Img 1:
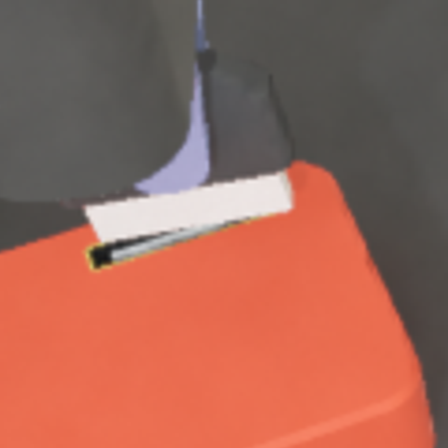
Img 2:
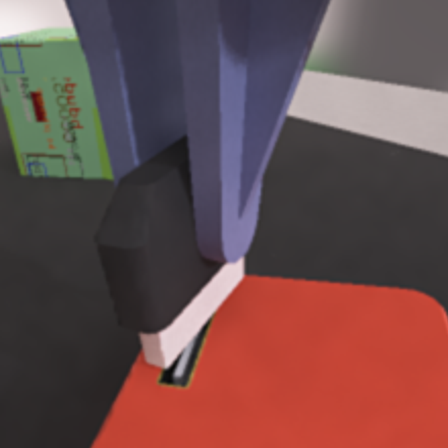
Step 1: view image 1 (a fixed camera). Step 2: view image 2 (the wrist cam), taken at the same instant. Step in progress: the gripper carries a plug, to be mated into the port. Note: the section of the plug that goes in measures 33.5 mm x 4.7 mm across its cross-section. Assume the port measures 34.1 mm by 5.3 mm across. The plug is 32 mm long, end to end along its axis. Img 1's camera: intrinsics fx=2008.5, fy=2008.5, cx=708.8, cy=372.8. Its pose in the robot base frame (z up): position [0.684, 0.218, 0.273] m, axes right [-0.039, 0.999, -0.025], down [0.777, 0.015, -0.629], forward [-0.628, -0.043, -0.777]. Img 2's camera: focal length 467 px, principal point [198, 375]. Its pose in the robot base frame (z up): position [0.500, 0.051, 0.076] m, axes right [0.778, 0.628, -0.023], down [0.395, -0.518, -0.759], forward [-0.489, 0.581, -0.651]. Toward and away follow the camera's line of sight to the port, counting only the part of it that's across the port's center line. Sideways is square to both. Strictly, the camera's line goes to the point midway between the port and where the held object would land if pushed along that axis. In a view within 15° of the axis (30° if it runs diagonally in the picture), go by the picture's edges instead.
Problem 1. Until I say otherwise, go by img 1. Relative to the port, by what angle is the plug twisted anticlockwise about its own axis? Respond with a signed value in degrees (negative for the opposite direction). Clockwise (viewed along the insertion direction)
-17
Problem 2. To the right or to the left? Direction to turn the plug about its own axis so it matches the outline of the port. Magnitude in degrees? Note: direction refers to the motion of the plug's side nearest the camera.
Right, 17°
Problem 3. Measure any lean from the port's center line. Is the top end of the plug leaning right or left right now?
Left
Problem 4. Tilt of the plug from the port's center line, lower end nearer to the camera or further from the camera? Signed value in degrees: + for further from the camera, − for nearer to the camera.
-4
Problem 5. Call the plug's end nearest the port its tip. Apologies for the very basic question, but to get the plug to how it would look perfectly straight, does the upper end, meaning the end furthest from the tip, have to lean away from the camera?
No
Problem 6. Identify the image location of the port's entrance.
[187, 228]
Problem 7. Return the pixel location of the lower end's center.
[197, 217]
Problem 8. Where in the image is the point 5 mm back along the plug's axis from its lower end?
[188, 196]
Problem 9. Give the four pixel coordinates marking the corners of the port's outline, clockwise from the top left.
[87, 249], [277, 188], [285, 207], [94, 270]
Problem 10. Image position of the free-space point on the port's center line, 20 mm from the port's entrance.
[159, 146]
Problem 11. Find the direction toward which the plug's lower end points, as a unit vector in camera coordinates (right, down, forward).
[0.12, 0.66, 0.75]
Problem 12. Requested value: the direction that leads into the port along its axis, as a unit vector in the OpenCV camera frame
[0.02, 0.63, 0.78]
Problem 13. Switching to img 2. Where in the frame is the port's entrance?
[193, 331]
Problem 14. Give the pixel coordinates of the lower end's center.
[199, 315]
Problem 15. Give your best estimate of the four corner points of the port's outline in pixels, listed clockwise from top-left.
[198, 289], [220, 291], [186, 387], [158, 383]
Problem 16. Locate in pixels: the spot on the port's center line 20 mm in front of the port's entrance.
[190, 241]
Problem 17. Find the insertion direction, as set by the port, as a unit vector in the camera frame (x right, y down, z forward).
[0.02, 0.76, 0.65]
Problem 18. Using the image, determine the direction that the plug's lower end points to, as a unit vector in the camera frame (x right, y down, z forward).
[0.11, 0.72, 0.68]
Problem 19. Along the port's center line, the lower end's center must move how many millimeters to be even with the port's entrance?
3 mm
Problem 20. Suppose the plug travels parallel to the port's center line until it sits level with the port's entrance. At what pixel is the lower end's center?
[200, 326]
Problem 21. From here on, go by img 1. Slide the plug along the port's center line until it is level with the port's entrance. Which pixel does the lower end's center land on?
[200, 227]
